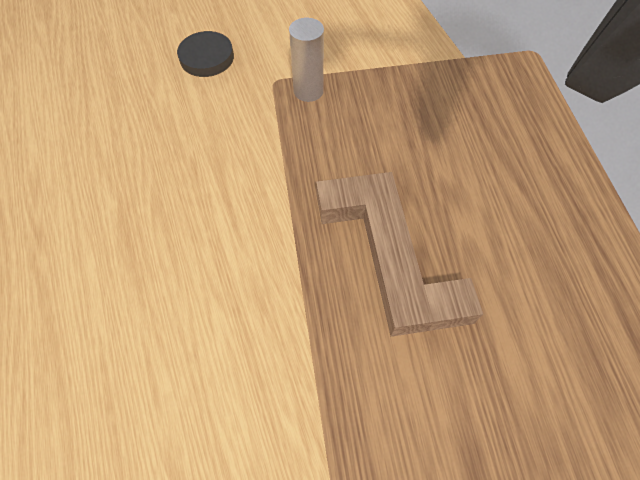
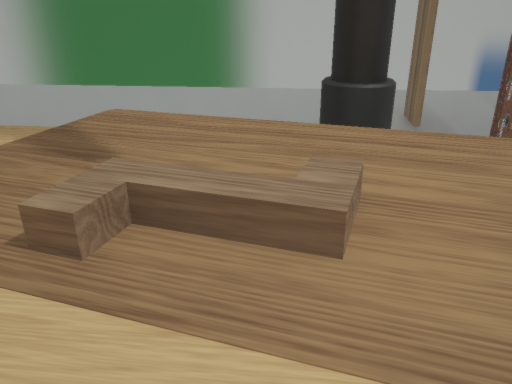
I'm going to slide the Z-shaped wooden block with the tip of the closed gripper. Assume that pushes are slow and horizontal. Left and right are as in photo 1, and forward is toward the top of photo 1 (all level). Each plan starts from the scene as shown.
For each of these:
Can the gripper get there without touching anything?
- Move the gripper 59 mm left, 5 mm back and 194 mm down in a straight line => No.
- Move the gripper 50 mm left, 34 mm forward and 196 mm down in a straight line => No.
